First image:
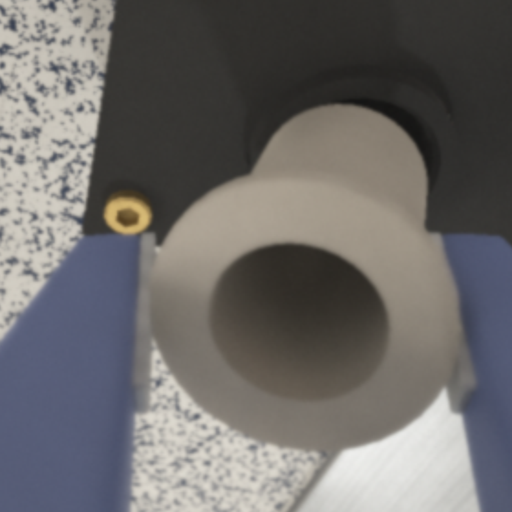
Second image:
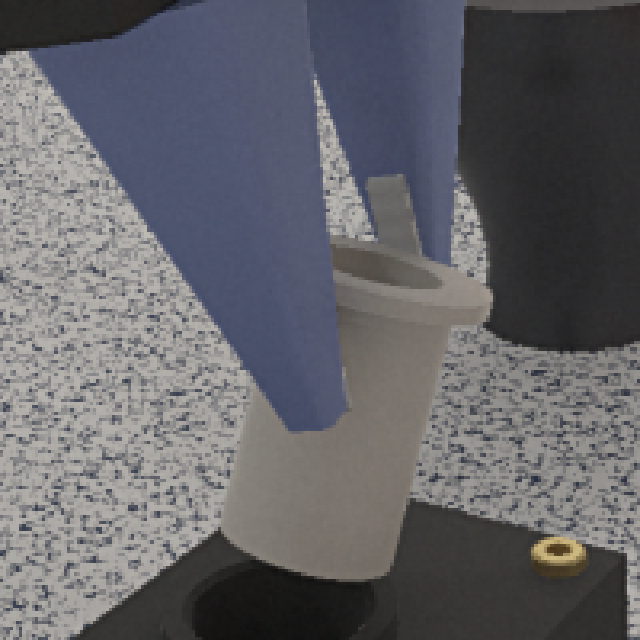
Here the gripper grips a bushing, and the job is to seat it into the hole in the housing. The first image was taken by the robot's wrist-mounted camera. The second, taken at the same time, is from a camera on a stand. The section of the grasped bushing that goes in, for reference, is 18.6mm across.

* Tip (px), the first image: (340, 185)
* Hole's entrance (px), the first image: (353, 171)
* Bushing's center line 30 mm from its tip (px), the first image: (296, 324)
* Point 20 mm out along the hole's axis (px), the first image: (381, 284)
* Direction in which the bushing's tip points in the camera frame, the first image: [0.26, -0.41, 0.87]
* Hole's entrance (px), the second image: (279, 604)
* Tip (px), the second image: (305, 542)
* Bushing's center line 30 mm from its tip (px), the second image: (373, 268)
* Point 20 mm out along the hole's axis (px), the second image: (265, 430)
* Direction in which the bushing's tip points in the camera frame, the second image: [-0.23, 0.96, 0.13]
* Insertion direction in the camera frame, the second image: [0.07, 0.96, 0.29]
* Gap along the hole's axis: 6.3 mm
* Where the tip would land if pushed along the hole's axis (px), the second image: (309, 595)
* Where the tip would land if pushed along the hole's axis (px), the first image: (334, 154)
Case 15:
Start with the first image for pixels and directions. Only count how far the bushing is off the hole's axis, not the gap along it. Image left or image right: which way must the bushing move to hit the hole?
Image right
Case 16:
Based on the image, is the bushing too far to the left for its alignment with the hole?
Yes
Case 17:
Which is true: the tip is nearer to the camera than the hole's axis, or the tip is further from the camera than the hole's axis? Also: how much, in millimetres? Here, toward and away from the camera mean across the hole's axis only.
Nearer, 3.0 mm
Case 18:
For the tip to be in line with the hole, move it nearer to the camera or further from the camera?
Further
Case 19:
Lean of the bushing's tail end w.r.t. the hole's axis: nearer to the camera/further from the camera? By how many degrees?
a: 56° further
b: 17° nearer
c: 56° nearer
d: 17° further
b
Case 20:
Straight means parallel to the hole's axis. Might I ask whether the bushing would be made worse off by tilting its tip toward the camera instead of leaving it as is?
No
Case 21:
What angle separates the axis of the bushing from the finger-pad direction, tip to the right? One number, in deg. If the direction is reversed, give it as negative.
15
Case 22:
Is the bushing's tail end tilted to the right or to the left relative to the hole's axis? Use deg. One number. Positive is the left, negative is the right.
11
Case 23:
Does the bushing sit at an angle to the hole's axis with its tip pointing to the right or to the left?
Right
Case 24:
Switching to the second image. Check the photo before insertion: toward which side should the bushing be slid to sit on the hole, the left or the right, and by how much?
The left, 3.2 mm
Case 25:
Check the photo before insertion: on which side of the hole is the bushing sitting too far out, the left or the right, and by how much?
The right, 3.2 mm
